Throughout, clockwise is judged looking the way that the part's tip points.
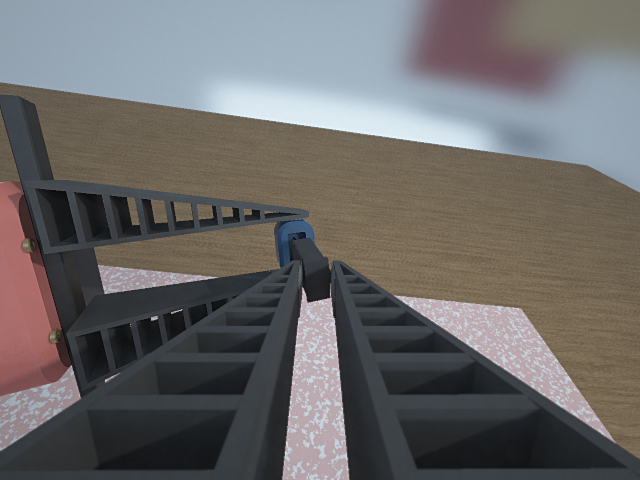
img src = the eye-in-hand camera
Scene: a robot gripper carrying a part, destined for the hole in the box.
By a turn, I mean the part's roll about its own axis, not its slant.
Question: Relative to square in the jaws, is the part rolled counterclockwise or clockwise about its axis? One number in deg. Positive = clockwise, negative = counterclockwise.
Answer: -4
